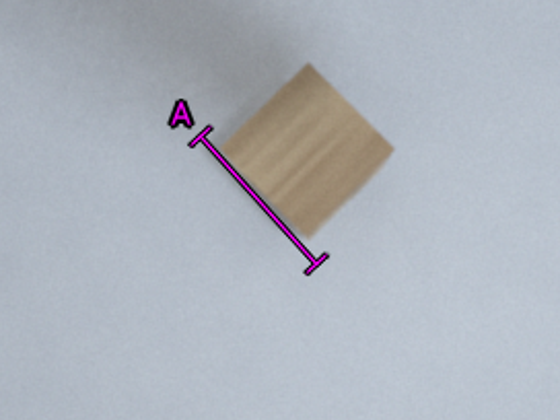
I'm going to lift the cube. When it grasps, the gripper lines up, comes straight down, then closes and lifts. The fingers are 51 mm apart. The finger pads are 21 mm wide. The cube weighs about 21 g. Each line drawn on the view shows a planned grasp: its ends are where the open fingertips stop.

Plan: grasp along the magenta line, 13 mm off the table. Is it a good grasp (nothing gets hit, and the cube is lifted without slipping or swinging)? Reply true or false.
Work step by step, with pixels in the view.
Open fingertips: (200, 136) and (316, 264)
Way in: clear.
The fingers overlap it by 20 mm from their tips.
Width at the pads: 32 mm
Once gripped, the pads press on it head-on.
Weight: about 21 g
Center of mass: (308, 159), 15 mm horizontally from the middle of where it's gripped
The pads can hold that.
Answer: true
